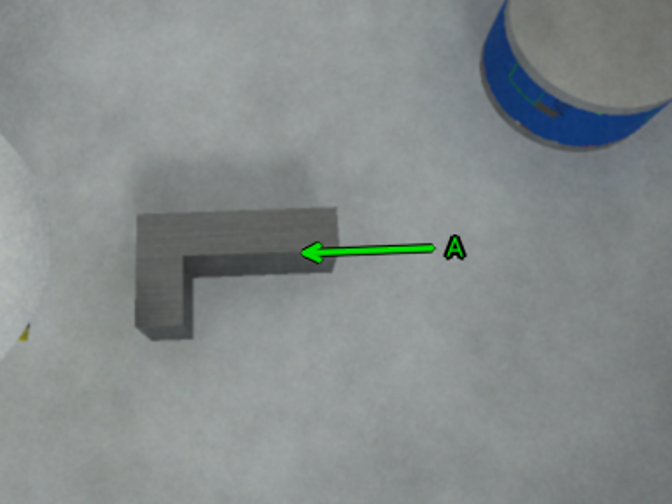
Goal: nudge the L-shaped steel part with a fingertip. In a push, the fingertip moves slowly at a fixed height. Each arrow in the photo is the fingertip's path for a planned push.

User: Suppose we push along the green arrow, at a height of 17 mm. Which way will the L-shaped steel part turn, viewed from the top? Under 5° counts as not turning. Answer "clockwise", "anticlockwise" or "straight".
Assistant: straight
